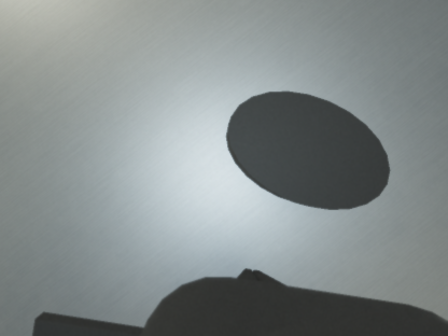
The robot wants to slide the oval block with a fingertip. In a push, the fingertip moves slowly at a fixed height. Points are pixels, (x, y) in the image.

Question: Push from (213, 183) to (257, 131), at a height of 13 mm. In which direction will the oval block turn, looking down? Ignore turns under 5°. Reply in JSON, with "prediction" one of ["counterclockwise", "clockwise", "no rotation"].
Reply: {"prediction": "clockwise"}
